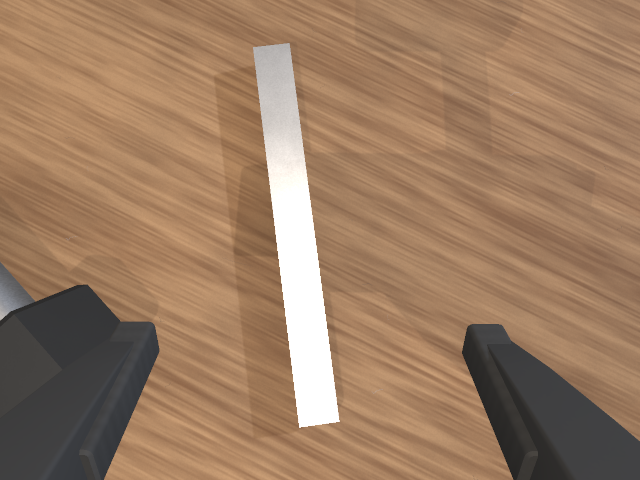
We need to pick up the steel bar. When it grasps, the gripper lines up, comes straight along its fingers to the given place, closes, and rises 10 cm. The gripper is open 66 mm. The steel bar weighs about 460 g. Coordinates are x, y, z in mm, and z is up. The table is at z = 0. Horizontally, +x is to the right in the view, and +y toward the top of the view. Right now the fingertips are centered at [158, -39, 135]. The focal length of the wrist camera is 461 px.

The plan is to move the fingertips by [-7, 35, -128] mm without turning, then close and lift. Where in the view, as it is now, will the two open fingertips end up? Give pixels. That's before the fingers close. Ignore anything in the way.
[231, 242] and [363, 244]

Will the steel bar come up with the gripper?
Yes.

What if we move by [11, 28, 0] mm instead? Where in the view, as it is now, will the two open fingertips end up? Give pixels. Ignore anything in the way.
[214, 207] and [509, 210]

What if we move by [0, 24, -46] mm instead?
[208, 247] and [414, 249]

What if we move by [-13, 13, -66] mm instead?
[183, 283] and [367, 284]
